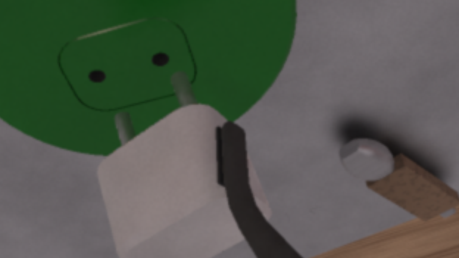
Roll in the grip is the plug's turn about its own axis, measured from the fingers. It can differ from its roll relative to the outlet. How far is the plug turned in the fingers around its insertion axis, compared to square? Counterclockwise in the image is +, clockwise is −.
-21°
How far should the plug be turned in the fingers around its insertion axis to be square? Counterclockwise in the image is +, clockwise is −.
21°
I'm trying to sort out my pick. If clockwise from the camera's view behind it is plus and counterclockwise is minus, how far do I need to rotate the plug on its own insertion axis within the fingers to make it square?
-21°
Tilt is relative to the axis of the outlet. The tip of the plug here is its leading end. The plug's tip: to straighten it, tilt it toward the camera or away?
Away, by 3°.
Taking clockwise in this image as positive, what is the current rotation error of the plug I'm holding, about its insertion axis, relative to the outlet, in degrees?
-19°
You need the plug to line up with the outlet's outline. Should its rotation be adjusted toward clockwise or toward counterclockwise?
It should be adjusted toward clockwise.
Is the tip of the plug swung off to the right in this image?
No.
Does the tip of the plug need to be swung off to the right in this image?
Yes.
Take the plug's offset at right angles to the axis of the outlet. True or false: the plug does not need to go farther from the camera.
False
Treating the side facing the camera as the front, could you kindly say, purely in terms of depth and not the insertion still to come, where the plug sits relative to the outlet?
In front of it
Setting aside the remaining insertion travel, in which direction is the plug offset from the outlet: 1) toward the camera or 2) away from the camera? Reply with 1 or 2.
1
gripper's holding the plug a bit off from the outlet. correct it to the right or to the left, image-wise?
to the left
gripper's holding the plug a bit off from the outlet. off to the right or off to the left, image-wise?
to the right
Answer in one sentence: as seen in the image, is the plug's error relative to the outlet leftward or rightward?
Its error is rightward.
